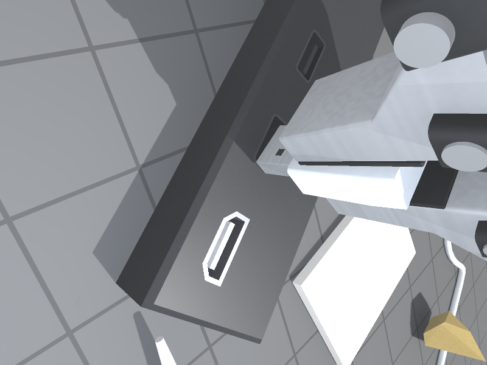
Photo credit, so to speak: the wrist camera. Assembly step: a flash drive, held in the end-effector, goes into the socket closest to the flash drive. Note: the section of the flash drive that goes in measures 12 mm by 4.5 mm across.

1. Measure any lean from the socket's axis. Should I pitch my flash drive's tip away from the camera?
Yes.

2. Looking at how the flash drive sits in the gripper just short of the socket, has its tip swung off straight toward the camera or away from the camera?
Its tip has swung 3° toward the camera.

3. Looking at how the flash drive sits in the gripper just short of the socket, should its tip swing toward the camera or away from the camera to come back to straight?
Its tip should swing 3° away from the camera.

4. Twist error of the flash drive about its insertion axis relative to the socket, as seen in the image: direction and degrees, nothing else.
clockwise 9°

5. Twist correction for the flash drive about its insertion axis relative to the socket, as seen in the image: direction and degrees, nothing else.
counterclockwise 9°

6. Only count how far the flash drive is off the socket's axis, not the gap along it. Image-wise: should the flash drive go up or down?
Up

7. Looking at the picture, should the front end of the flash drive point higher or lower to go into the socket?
lower

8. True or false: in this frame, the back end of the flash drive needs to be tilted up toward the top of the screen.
True

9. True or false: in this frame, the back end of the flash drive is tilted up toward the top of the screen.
False
